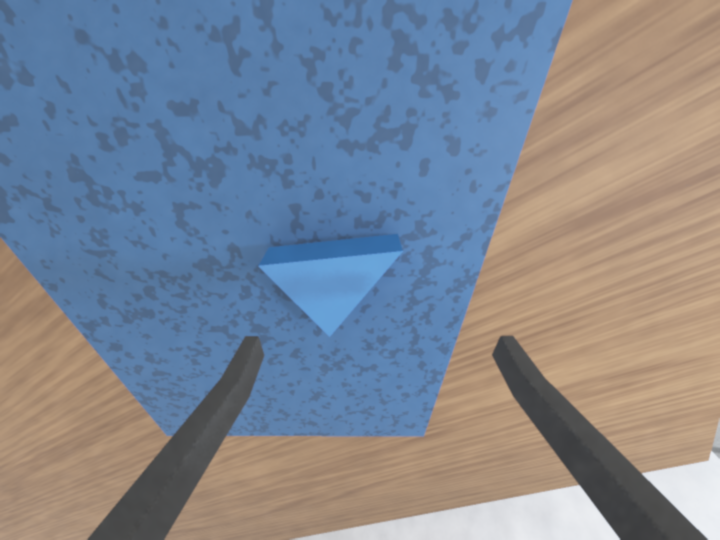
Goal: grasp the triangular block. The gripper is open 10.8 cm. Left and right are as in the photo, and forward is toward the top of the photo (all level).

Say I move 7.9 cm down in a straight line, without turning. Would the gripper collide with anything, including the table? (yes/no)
yes
